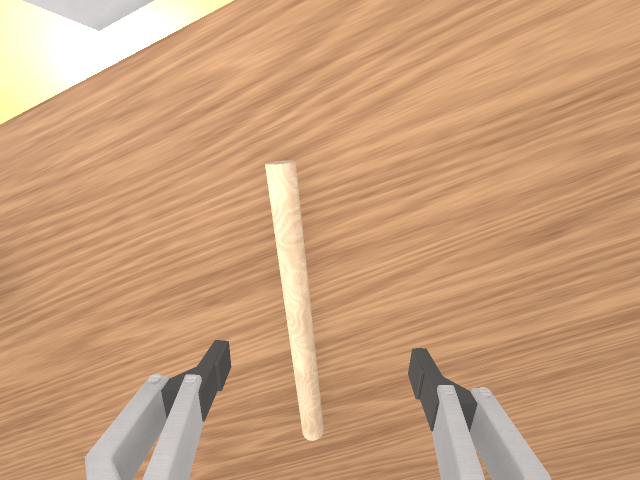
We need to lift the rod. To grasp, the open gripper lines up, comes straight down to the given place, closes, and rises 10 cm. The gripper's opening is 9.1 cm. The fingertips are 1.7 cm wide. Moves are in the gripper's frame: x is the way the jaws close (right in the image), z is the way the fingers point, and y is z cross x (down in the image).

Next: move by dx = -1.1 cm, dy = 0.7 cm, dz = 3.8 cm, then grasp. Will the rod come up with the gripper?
No

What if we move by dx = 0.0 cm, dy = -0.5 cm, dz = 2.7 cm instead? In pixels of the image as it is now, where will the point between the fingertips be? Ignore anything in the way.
[321, 317]

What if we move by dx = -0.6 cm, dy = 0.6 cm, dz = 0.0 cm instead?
[307, 366]

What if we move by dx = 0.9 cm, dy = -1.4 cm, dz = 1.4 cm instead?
[337, 318]
